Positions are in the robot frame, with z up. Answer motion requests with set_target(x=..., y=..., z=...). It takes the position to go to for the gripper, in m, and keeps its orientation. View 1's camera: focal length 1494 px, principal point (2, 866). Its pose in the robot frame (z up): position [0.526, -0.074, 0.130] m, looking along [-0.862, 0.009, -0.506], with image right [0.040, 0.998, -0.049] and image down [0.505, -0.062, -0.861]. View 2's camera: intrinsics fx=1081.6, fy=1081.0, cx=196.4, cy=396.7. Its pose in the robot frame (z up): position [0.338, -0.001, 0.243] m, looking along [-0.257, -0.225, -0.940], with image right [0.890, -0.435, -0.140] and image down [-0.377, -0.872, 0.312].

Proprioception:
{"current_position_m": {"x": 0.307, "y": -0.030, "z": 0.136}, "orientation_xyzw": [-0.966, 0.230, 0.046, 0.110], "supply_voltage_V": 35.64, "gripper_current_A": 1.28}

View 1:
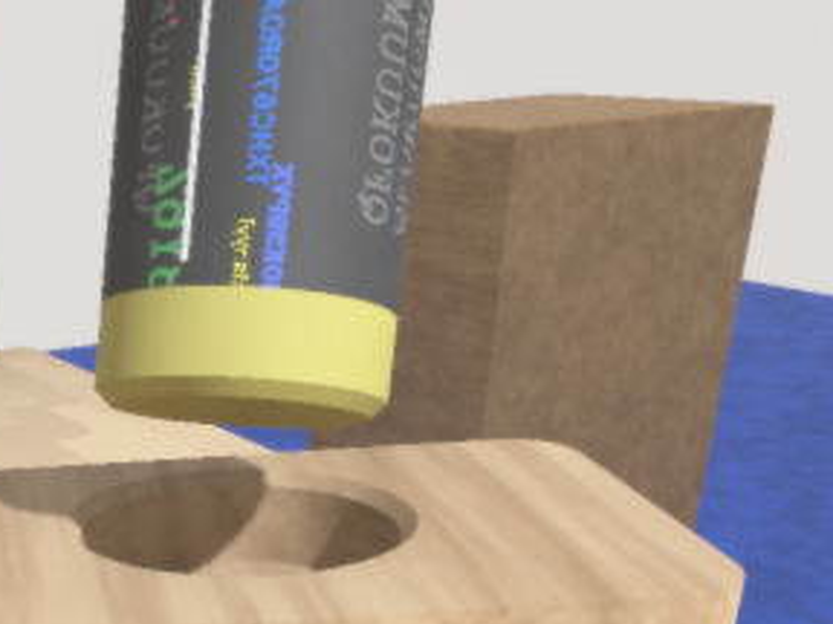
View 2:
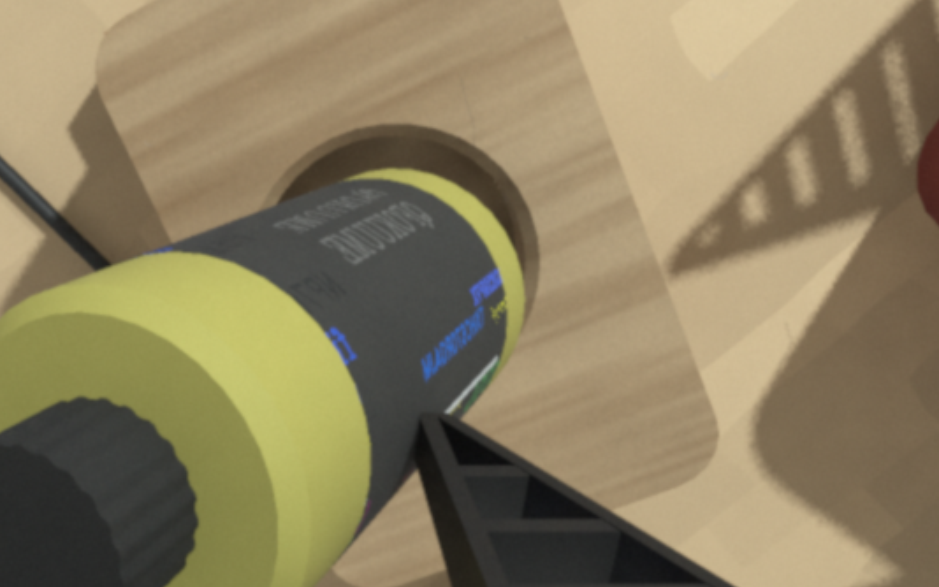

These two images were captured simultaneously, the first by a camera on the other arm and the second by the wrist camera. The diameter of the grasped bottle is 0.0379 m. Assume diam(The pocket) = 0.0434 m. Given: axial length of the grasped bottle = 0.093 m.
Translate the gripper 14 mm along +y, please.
set_target(x=0.307, y=-0.016, z=0.136)
